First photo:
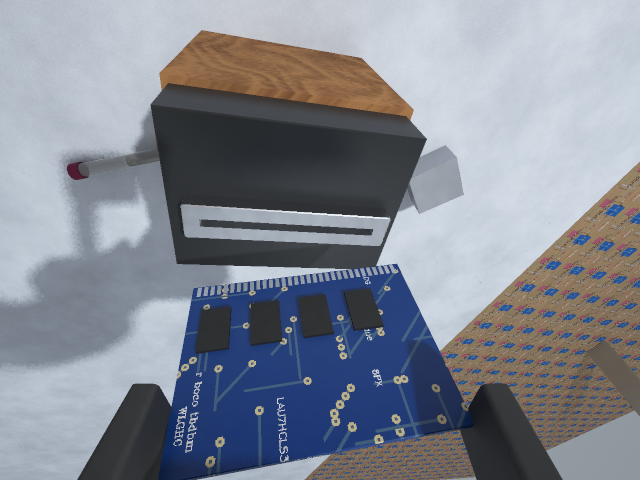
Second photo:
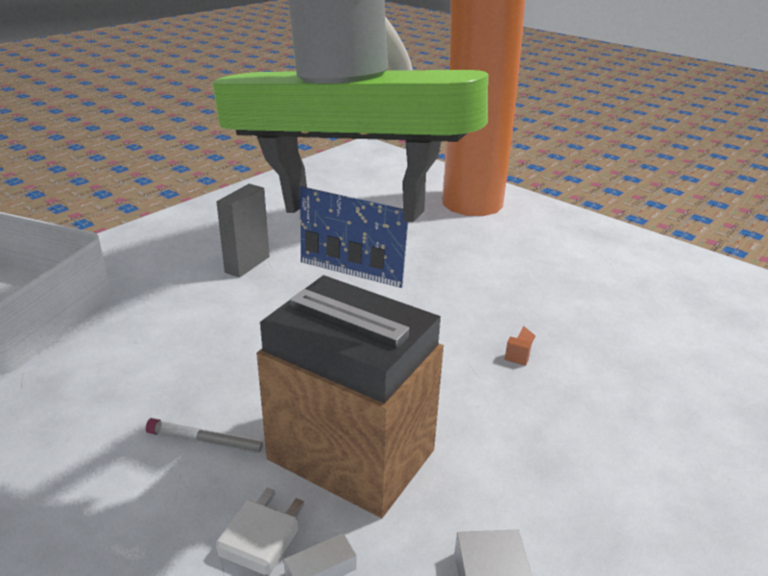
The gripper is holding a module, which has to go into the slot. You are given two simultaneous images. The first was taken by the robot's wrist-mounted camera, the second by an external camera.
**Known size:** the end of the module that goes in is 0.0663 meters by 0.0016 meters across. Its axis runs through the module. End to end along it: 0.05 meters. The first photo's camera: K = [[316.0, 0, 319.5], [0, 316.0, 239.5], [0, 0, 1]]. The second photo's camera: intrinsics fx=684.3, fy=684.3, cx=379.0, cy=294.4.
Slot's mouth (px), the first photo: [290, 227]
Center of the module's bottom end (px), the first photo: [299, 276]
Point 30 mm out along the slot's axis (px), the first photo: [296, 286]
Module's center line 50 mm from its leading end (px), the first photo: [325, 452]
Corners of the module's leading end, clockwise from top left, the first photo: [197, 287], [393, 263], [392, 267], [198, 290]
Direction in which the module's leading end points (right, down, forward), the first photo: [-0.16, -0.64, 0.75]
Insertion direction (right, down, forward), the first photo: [-0.13, -0.65, 0.75]
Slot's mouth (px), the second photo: [347, 312]
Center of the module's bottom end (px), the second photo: [350, 274]
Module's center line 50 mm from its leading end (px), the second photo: [353, 198]
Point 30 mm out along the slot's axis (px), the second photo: [347, 271]
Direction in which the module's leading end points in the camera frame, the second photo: [-0.06, 0.84, 0.54]
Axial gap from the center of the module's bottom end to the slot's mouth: 0.0273 m
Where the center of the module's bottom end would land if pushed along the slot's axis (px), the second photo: [350, 312]
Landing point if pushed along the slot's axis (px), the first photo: [293, 225]
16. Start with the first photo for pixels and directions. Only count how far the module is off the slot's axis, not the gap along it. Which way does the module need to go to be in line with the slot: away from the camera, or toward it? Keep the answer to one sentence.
It needs to go away from the camera.
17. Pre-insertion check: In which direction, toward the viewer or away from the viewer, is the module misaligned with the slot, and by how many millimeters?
Toward the viewer, 1.3 mm
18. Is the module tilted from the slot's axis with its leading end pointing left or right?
Left
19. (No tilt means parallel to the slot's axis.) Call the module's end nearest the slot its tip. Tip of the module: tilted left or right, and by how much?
Left by 2°
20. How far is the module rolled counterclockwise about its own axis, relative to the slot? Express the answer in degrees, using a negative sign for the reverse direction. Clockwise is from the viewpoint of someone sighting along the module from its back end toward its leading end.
10
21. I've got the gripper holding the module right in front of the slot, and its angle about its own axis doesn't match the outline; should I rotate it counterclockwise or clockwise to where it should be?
Rotate it 10° clockwise.
